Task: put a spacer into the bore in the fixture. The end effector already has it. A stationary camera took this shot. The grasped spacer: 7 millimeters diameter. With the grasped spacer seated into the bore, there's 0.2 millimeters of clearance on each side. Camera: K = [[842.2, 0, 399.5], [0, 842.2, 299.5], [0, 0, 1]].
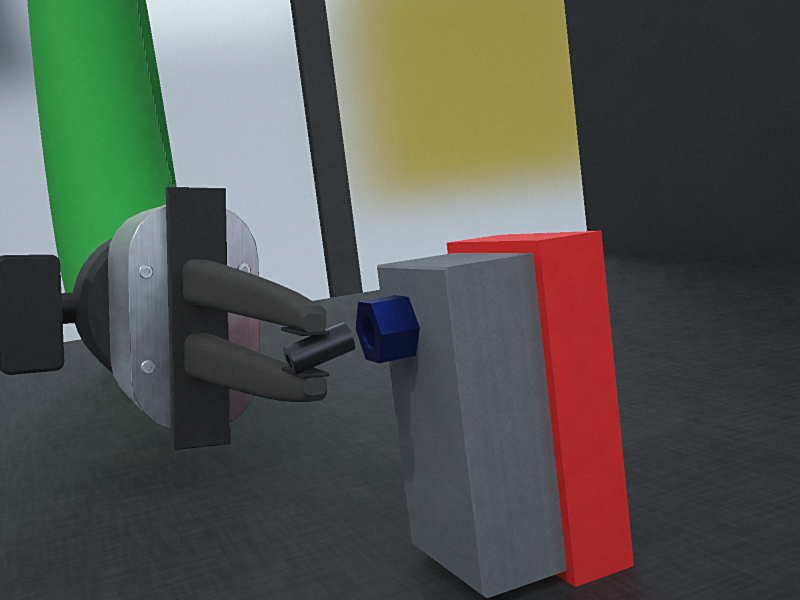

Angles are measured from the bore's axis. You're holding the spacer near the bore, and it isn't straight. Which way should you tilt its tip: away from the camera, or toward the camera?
away
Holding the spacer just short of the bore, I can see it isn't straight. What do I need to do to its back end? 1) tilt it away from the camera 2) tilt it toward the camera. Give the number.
2
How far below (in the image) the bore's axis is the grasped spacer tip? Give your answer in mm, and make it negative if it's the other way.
0
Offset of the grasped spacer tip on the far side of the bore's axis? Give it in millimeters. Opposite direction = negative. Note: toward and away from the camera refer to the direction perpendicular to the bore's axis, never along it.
-1
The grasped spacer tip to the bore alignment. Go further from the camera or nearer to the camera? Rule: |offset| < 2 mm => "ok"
ok
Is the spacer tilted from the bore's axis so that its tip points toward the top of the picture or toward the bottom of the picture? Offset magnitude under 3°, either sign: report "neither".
Up
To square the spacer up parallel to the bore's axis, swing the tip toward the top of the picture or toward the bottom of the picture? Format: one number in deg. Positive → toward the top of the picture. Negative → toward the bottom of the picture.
-12
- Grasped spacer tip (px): [348, 336]
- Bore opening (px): [368, 332]
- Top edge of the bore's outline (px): [365, 316]
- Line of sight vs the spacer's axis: 75°
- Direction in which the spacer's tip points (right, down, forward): [0.87, -0.36, 0.34]
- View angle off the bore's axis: 69°
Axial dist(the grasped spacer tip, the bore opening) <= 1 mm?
No
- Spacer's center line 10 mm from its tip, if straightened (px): [308, 343]
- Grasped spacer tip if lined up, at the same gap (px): [347, 336]
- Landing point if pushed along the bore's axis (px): [369, 332]
